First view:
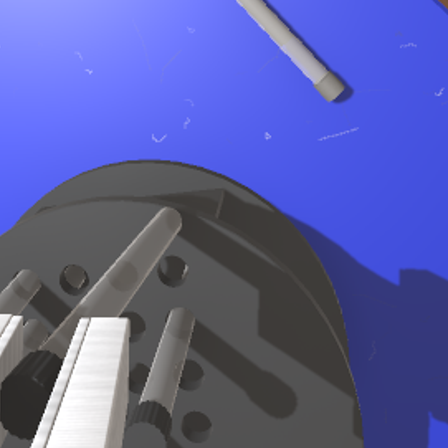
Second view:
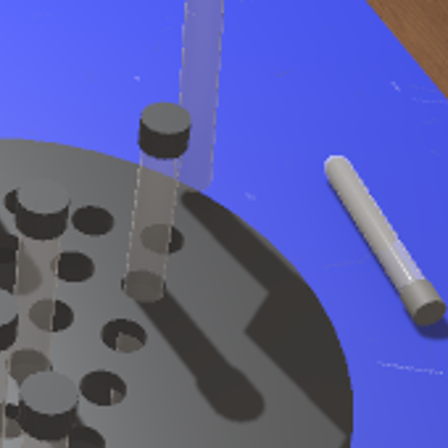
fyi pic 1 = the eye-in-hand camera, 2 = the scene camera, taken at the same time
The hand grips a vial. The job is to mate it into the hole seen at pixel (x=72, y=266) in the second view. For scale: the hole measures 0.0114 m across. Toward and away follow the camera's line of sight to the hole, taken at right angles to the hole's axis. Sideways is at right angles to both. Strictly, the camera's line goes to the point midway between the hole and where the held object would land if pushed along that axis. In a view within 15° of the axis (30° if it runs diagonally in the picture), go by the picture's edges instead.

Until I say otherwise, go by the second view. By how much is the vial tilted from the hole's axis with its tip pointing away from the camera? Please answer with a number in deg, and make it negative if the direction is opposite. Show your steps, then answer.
If it were straight, the vial would be seen about 49° from end-on
It's seen about 53° from end-on
Its tail end leans 53 - 49 = 4° away from the camera, so its tip points toward the camera
So: -4
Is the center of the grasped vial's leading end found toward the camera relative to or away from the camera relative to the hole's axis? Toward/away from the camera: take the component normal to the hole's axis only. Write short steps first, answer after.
The second view: tip at (192,182), hole at (72,266)
The first view: tip at (169,220), hole at (130,327)
Let g be the gap along the axis, d the offset away from the second view's camera, and s the offset to the right in the second view
s ≈ 27.9 mm
In the second view it looks 25.8 mm out along the axis: 0.72 g + 0.69 d - 0.03 s = 25.8
In the first view it looks -34.4 mm out along the axis: 0.55 g - 0.61 d - 0.56 s = -34.4
Solving: g = 4.0 mm, d = 34.4 mm
So: Away
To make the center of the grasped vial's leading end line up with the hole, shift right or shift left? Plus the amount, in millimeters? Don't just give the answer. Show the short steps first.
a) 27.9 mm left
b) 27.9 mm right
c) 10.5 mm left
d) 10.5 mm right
Tip at (192,182), hole at (72,266)
Gap along the axis ≈ 4.1 mm
Pushed straight in, it lands at (191,194)
Its miss has a component of 108.6 px right
Scale that way ≈ 3.89 px/mm
Offset = 108.6 / 3.89 = 27.9 mm
So: a
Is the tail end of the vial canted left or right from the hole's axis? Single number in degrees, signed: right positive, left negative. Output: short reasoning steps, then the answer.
Tip at (192,182)
50 mm back along its center line: (203,23)
If it were straight, that would be at (215,33)
The difference has a component of 12.8 px left
At about 4.07 px/mm, that's 12.8 / 4.07 = 3.1 mm
Its tail end leans asin(3.1 / 50) = 4° that way, so its tip points right
So: -4
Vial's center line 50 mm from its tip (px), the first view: (119,284)
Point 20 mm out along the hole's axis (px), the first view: (114,362)
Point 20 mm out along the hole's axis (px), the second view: (78,209)
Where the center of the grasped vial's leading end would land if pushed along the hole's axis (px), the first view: (171,215)
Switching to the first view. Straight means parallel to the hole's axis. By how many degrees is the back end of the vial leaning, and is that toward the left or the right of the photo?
6°, toward the left.
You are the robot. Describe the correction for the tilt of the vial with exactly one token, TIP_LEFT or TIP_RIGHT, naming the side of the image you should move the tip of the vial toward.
TIP_LEFT
